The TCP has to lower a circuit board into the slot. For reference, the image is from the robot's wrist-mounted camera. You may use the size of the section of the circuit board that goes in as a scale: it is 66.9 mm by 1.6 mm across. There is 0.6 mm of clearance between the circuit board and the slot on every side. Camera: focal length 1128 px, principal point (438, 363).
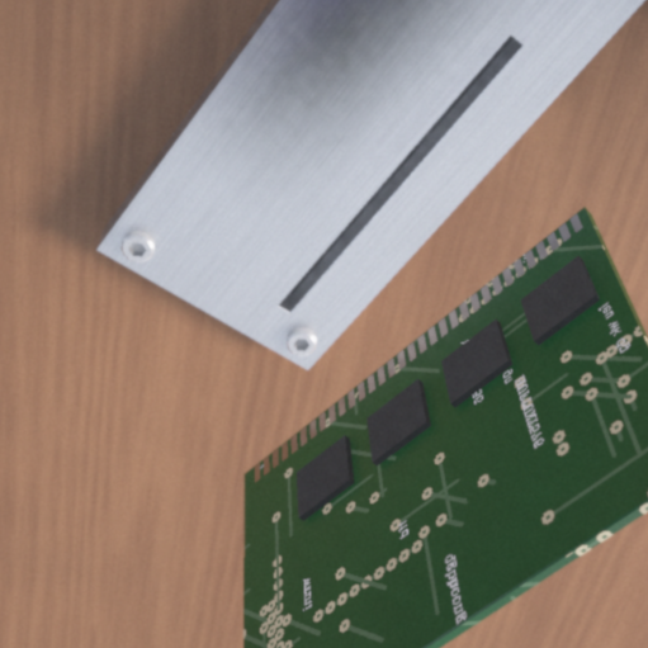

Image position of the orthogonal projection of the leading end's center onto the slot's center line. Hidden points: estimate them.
(409, 350)
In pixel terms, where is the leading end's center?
(406, 351)
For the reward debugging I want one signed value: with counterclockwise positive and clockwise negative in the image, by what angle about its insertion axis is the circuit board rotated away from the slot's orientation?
-9.3°
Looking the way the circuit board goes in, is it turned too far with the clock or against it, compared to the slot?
With it
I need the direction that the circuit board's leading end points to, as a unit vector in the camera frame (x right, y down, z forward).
[-0.13, -0.62, 0.78]
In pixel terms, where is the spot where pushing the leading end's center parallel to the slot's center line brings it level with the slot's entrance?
(390, 185)
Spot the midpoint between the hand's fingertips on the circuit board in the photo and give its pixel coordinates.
(452, 568)
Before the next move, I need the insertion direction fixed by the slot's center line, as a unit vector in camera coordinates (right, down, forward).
[-0.08, -0.60, 0.79]
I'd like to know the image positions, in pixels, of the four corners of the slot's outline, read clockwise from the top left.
(510, 36), (522, 46), (290, 312), (278, 305)
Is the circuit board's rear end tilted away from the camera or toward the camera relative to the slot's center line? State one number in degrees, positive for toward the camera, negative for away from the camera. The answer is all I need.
-1.4
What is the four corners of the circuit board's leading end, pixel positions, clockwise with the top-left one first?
(249, 468), (577, 211), (583, 218), (257, 473)
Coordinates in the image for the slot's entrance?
(392, 184)
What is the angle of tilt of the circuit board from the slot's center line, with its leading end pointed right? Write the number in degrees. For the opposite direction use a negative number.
-2.8
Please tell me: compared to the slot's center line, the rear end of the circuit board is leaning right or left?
right
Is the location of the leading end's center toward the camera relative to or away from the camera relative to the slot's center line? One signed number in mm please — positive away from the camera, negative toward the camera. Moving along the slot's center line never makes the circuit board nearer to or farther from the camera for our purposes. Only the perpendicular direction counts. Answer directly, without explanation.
0
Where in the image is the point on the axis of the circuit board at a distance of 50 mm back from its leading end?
(454, 623)
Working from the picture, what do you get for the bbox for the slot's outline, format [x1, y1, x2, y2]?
[278, 36, 522, 312]
